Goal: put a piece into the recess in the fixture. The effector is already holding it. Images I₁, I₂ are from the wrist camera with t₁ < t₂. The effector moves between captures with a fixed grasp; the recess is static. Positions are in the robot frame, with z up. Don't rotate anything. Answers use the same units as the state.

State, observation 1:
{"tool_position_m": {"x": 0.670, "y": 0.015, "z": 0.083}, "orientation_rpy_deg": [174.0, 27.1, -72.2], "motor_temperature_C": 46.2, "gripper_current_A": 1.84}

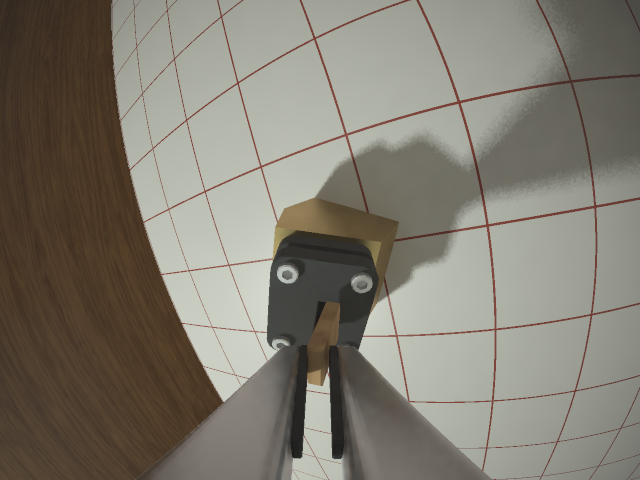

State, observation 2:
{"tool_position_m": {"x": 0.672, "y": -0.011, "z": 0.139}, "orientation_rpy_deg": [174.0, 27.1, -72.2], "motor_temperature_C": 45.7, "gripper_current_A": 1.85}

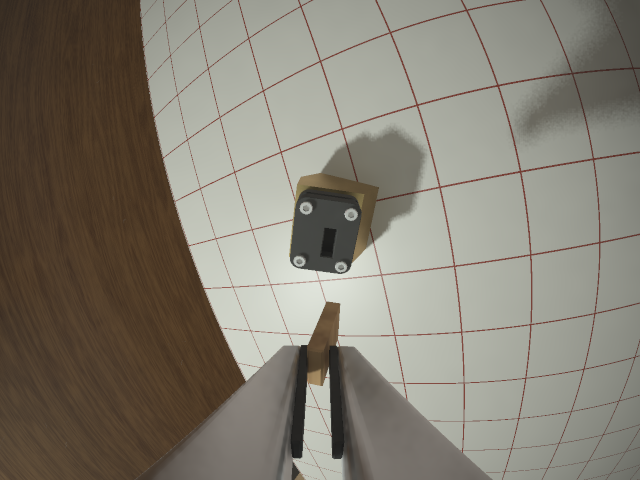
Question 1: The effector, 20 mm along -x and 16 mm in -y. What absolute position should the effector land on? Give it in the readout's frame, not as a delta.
{"x": 0.652, "y": -0.027, "z": 0.139}
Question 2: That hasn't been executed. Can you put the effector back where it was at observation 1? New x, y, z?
{"x": 0.670, "y": 0.015, "z": 0.083}
